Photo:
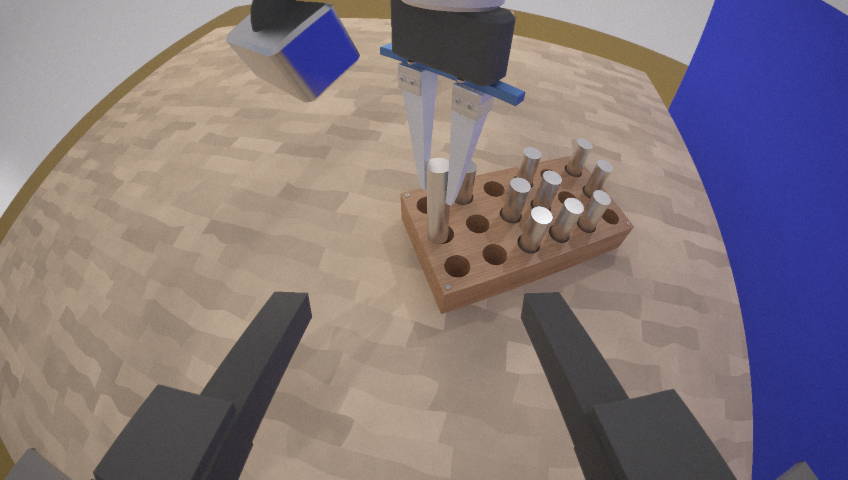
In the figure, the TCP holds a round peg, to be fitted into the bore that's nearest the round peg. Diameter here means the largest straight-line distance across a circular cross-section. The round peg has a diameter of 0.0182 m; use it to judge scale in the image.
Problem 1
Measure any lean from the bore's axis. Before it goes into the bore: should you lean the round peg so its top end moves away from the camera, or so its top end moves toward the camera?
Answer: toward
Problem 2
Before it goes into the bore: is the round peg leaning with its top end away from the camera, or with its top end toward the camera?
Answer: away
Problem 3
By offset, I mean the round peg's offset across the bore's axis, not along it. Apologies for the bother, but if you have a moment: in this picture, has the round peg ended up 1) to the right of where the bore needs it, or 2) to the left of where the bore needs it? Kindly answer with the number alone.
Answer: 2
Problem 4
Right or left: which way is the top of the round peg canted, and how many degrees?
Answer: Left, 3 degrees
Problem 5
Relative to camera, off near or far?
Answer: Near
